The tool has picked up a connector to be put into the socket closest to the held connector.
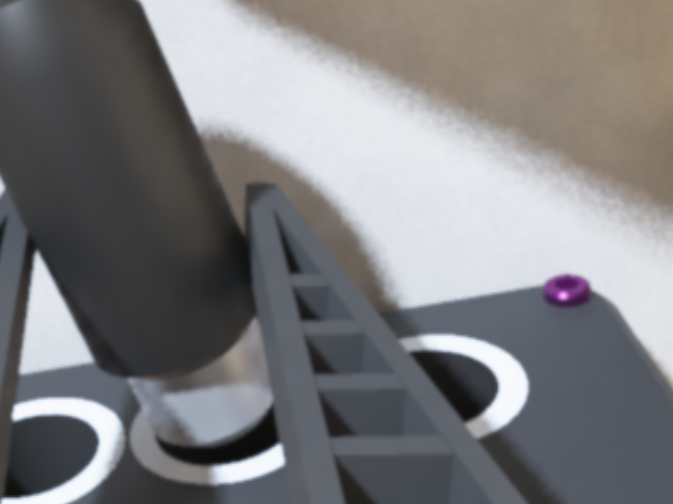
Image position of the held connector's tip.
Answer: [222, 414]
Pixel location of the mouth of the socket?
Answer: [225, 422]
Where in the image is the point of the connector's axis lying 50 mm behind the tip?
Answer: [42, 35]
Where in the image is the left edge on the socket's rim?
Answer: [154, 436]
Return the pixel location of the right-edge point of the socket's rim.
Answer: [296, 408]
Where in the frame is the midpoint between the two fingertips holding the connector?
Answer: [140, 212]
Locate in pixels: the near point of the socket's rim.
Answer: [234, 464]
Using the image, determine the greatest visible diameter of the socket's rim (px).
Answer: 144 px
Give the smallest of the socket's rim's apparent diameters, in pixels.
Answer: 82 px
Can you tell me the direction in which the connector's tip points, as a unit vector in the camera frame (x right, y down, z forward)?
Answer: [0.39, 0.83, 0.39]
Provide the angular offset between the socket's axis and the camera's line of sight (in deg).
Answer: 56°
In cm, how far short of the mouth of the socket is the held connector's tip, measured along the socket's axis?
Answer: 0.13 cm
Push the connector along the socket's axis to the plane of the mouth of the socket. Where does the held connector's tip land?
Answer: [224, 423]
